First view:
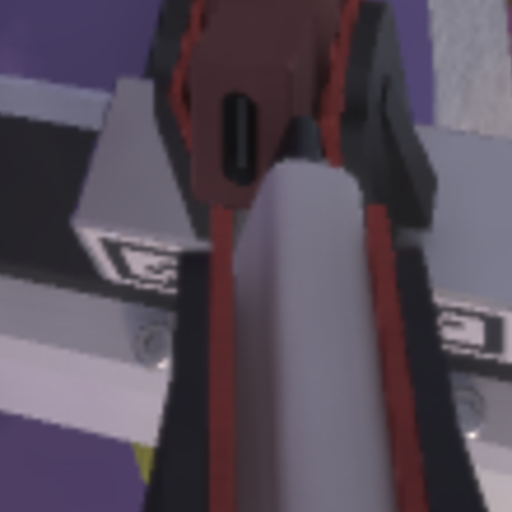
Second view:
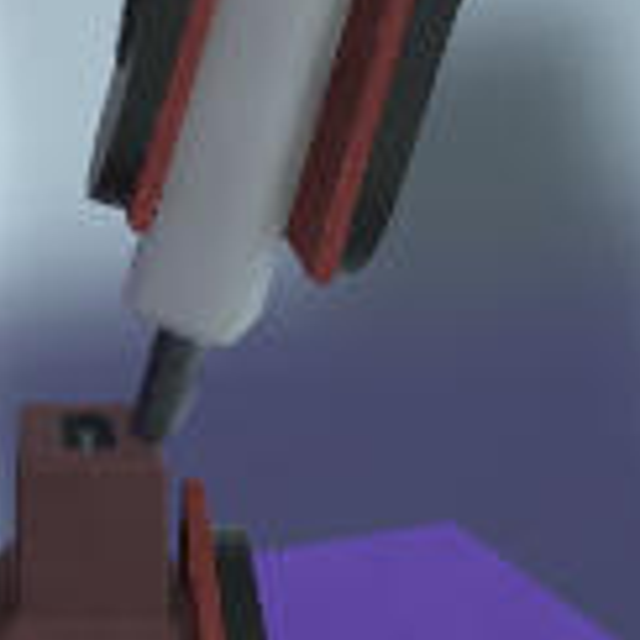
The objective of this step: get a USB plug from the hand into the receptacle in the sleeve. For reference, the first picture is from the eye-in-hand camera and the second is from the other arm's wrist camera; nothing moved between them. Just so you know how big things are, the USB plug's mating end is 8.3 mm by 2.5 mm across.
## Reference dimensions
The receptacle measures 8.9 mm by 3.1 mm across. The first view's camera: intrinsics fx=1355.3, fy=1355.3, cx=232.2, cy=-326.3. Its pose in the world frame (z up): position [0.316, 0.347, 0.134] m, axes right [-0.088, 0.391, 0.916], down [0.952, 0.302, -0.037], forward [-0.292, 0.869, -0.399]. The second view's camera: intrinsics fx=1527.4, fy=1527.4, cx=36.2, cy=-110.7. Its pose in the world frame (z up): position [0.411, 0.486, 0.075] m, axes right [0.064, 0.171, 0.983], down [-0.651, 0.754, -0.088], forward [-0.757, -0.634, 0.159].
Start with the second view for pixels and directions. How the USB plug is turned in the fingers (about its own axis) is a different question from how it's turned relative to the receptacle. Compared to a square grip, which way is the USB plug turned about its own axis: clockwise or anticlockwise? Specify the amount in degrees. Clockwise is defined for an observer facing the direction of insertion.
Clockwise, 18°
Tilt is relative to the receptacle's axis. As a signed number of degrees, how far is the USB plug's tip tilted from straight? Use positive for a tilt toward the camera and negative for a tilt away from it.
-5°
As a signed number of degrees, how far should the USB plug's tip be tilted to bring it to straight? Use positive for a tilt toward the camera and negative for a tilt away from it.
+5°
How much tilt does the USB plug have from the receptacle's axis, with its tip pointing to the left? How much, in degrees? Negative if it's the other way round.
16
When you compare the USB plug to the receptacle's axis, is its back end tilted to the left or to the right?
Right
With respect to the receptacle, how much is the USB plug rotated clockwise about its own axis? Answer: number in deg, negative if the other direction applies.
18
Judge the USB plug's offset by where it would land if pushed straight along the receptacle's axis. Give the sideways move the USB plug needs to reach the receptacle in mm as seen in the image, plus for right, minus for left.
-4.3 mm
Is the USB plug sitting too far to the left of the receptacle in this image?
No
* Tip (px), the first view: (290, 152)
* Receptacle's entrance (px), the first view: (239, 139)
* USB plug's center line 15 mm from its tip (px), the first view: (300, 311)
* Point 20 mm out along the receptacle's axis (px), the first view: (158, 324)
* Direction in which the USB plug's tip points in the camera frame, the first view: [0.00, -0.40, 0.91]
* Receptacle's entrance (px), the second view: (87, 430)
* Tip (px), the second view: (159, 422)
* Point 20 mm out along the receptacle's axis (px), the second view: (86, 98)
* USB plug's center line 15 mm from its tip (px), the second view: (227, 185)
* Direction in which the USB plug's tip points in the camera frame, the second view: [-0.28, 0.96, 0.01]
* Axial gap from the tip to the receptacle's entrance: 0.5 mm
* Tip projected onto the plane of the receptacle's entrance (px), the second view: (159, 430)
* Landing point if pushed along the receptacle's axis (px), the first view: (292, 149)
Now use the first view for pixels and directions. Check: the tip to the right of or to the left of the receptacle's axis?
Right
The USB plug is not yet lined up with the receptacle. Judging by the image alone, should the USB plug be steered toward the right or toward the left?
Toward the left
